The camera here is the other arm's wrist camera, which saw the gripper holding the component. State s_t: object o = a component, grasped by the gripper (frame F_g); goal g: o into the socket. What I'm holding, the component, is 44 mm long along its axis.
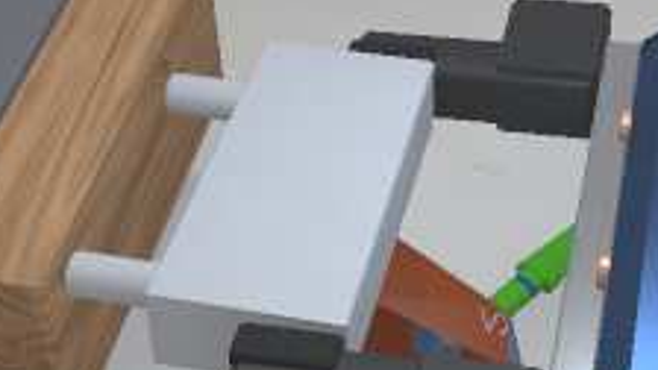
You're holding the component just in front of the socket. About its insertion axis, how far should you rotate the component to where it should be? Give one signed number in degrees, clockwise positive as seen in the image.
-6°
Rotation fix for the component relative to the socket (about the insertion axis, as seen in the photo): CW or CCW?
CCW
